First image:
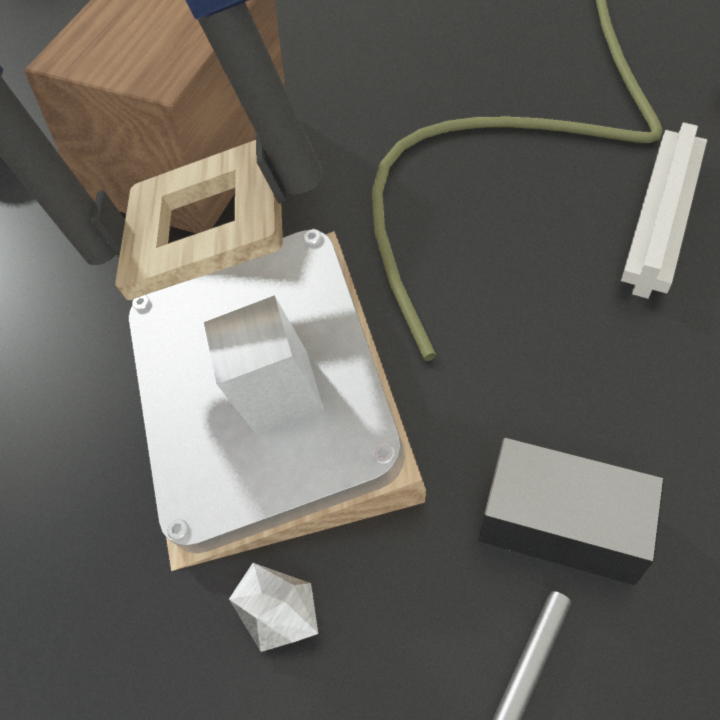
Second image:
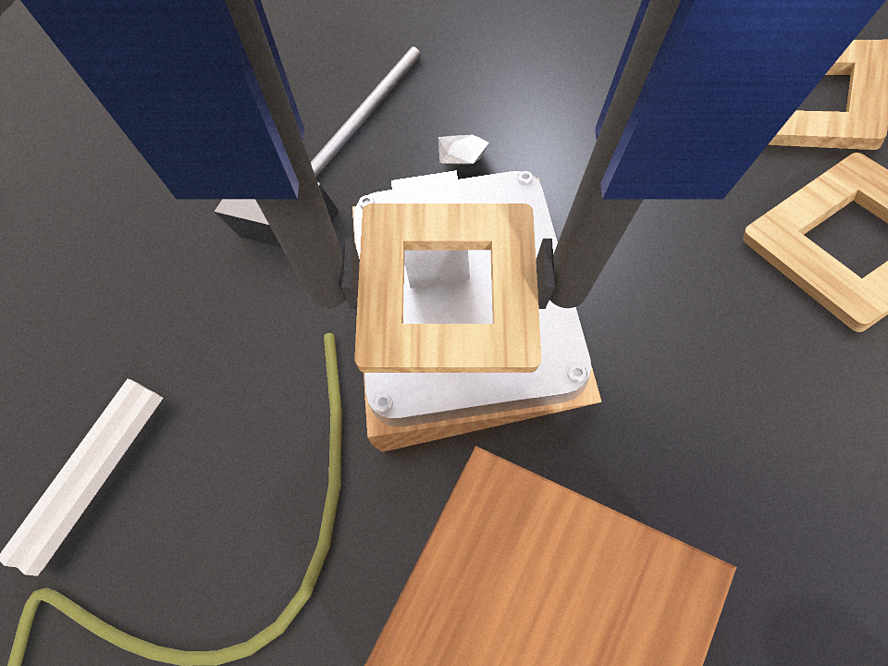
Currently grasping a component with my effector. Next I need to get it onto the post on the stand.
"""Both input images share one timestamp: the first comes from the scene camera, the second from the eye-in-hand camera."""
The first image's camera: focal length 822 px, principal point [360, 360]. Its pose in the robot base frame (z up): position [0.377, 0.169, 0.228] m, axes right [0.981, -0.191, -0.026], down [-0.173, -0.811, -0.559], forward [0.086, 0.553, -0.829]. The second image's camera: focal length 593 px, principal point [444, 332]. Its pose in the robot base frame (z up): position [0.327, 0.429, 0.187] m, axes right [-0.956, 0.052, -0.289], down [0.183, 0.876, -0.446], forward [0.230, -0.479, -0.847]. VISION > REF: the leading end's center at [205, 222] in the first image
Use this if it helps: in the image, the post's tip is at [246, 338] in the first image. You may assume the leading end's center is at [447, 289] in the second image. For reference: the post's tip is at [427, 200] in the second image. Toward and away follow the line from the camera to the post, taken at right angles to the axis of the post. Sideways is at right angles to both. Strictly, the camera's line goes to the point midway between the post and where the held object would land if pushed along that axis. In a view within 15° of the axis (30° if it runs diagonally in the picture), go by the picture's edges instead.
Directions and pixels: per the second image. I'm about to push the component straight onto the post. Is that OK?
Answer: No. Swing the component's tail end 3° to the left and 11° away from the viewer, pivoting on its leading end. Turn it 8° anticlockwise, as seen from its tail end. Shift the component 2.1 mm to the left and 39.2 mm away from the viewer. Then guide it straight on.
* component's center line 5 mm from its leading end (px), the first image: [197, 209]
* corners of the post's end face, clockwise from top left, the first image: [203, 322], [274, 294], [291, 356], [216, 384]
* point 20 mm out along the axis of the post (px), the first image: [218, 297]
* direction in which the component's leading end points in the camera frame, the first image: [0.33, 0.61, 0.72]
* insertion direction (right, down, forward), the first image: [0.23, 0.50, 0.84]
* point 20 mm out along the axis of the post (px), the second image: [420, 152]
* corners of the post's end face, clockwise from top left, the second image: [391, 180], [456, 170], [465, 221], [396, 231]
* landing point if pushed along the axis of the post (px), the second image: [449, 303]
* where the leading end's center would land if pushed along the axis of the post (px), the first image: [214, 237]
